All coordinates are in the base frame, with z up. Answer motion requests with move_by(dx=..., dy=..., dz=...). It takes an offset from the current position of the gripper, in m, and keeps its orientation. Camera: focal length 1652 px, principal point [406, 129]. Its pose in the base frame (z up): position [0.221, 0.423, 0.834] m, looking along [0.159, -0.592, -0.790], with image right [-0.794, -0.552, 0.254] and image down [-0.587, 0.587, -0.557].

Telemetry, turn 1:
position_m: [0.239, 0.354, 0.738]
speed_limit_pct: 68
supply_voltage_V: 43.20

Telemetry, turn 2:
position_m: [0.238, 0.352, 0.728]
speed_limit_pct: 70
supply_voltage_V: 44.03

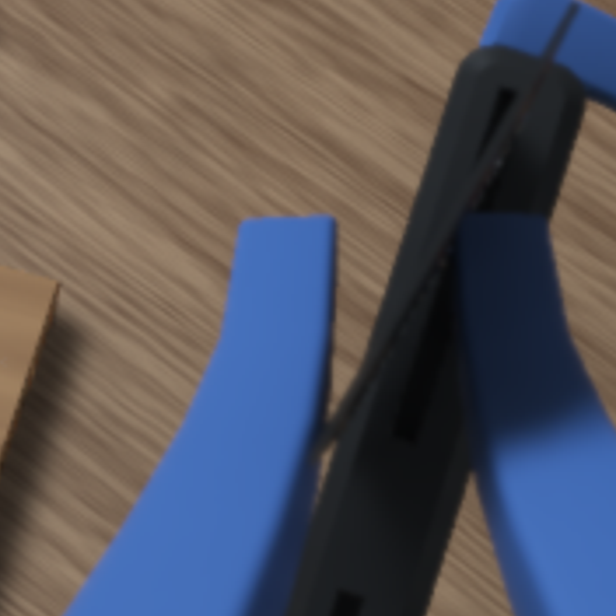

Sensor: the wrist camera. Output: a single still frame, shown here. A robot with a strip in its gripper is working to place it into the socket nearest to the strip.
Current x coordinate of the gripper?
0.238
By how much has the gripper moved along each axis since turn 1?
[-0.001, -0.002, -0.010]
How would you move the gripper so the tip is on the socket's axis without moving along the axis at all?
move_by(dx=-0.001, dy=-0.002, dz=0.001)
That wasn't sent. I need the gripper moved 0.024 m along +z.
move_by(dx=0.000, dy=0.000, dz=0.024)
